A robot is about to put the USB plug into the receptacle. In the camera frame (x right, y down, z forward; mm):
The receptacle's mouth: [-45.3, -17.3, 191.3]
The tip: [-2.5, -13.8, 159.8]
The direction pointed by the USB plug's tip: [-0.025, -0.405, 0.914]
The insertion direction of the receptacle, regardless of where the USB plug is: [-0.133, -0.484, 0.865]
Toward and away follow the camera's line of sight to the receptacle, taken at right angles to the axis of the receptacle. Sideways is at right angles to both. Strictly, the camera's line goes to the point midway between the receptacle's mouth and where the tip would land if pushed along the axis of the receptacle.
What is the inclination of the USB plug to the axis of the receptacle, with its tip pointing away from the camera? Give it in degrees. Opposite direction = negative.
5
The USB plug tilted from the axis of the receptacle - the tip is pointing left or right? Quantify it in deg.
Right, 6°
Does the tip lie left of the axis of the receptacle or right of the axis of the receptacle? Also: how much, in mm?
Right, 38.1 mm
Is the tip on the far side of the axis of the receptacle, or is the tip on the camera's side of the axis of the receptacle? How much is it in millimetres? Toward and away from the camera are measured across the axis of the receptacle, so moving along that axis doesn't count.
Camera's side, 13.5 mm
